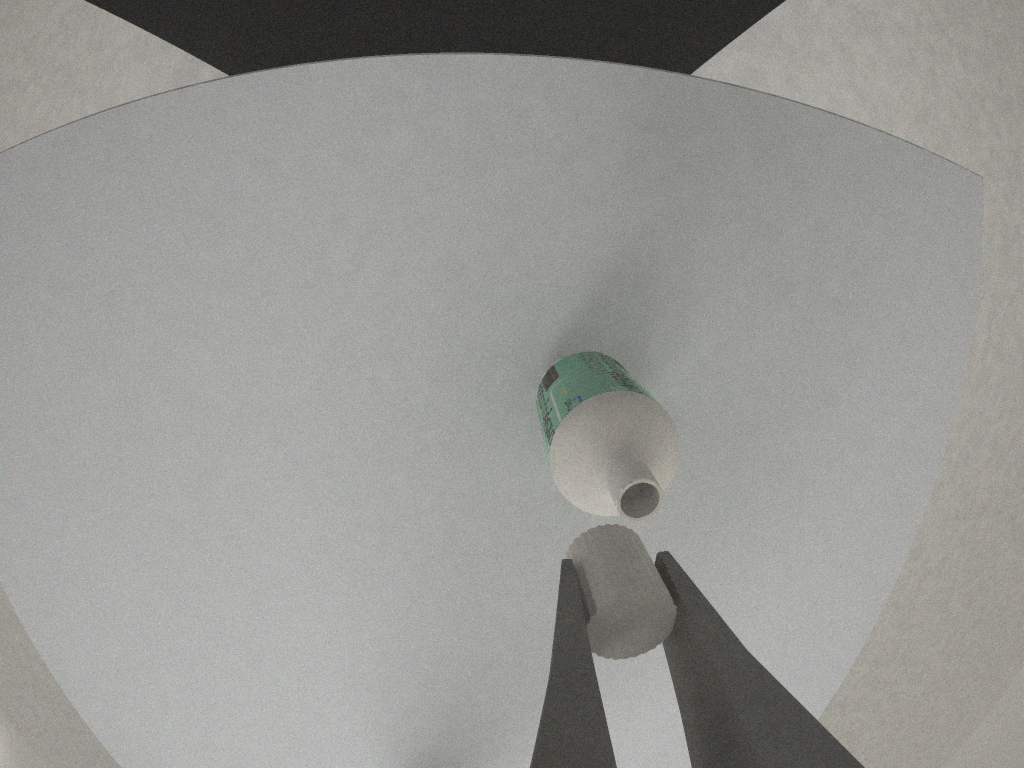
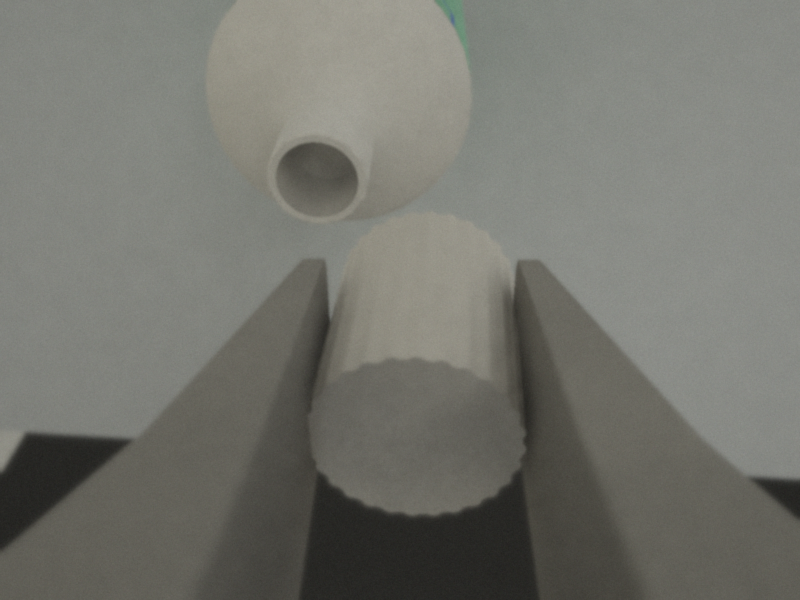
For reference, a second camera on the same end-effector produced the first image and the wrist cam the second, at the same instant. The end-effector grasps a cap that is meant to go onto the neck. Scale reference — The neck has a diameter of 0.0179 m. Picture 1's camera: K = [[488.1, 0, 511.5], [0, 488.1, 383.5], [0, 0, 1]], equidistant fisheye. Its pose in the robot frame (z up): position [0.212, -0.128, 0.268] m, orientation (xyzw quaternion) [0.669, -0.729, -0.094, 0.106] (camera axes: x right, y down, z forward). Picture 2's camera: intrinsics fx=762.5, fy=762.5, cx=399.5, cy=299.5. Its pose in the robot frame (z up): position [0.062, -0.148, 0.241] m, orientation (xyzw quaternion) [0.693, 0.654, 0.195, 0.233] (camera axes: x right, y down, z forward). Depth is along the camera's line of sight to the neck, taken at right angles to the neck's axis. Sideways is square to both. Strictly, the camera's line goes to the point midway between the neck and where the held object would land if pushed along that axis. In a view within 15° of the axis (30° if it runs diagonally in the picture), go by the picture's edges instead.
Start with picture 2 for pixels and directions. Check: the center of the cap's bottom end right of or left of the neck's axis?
right
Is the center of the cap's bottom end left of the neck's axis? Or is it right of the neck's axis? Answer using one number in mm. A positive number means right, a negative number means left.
+19.6
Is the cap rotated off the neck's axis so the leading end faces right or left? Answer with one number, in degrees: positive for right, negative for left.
+3
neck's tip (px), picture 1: (640, 500)
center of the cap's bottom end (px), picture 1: (604, 557)
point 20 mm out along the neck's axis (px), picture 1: (655, 530)
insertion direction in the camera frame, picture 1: [-0.03, -0.28, 0.96]
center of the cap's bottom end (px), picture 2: (427, 287)
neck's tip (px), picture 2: (317, 180)
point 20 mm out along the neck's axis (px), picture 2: (301, 238)
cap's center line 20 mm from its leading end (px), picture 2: (419, 380)
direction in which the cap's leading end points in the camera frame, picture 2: [0.08, -0.57, 0.81]
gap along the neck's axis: 32.5 mm
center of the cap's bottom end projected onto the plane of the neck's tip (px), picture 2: (428, 183)
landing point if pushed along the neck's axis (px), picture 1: (586, 503)
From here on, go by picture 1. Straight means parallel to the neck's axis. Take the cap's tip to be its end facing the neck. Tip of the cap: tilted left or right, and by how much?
Left by 2°
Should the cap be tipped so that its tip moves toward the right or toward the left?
Its tip should move toward the right.
